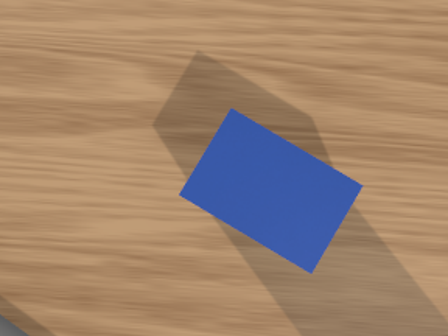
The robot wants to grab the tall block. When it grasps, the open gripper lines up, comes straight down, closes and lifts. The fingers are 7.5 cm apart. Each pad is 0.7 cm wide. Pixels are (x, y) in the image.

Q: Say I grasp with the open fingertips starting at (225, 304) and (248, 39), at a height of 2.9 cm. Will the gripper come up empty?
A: No.
